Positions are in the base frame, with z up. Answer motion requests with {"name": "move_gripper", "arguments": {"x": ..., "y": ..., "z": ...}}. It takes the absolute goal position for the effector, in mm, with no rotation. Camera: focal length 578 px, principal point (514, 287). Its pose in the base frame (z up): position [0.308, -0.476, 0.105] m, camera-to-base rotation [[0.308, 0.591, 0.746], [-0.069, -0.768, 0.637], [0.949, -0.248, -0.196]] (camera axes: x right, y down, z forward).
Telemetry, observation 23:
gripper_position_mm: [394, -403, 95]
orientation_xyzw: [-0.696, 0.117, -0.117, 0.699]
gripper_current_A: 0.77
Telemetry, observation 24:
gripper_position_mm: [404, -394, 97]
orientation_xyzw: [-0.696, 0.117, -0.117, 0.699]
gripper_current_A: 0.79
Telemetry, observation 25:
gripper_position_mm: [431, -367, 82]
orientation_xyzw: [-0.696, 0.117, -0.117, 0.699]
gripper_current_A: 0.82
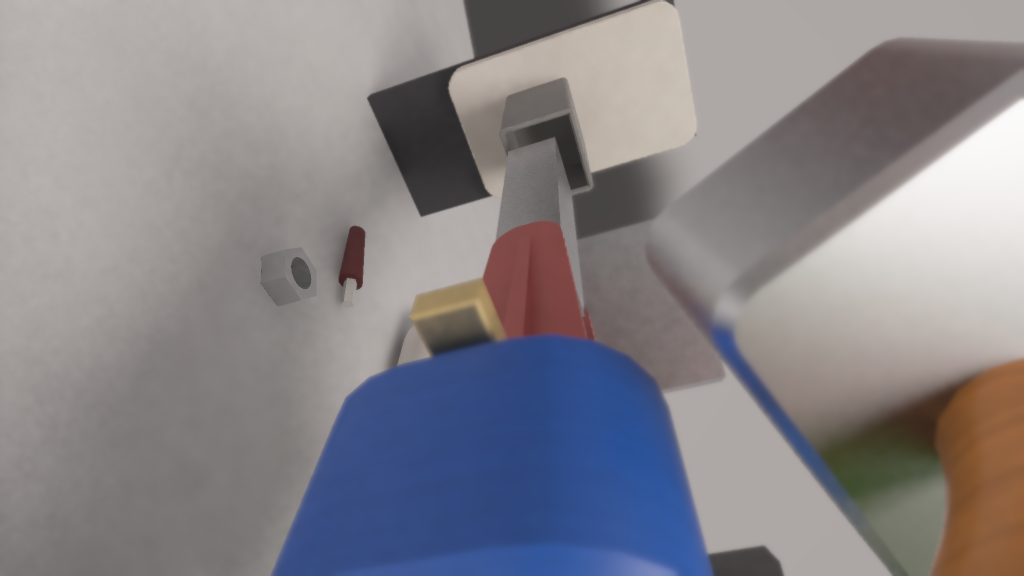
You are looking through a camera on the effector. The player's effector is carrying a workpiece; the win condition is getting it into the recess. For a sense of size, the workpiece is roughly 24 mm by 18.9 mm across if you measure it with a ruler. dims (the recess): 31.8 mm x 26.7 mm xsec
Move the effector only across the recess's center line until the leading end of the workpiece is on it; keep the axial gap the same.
{"name": "move_gripper", "arguments": {"x": 432, "y": -367, "z": 85}}
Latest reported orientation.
[-0.696, 0.117, -0.117, 0.699]
